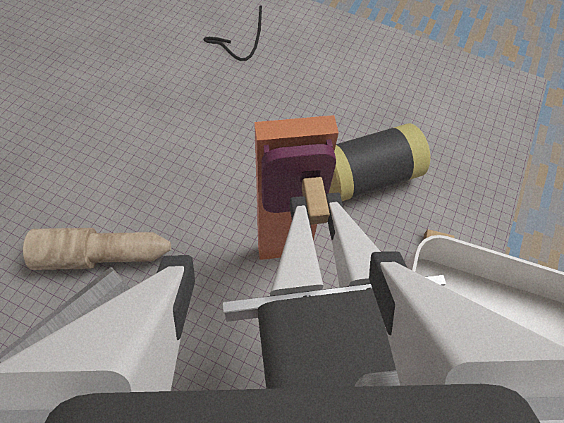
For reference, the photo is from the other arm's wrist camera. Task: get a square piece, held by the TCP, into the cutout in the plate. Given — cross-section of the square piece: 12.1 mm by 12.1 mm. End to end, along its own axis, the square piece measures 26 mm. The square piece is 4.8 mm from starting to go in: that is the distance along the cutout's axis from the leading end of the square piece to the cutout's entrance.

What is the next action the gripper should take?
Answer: It's lined up and straight, so guide it straight in.
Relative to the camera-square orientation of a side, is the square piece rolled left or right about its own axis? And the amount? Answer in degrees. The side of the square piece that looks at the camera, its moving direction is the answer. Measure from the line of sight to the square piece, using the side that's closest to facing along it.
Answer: Right, 11 degrees
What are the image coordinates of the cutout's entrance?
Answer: (310, 176)
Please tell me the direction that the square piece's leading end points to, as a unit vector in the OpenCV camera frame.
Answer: [-0.14, -0.88, 0.46]
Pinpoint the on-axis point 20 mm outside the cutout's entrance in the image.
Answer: (315, 203)
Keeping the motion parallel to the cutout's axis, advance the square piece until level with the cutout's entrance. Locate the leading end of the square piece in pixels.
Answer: (310, 176)
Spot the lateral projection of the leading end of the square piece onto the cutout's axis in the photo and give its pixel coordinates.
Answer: (311, 182)
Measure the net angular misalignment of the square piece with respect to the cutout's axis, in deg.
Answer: 0 degrees
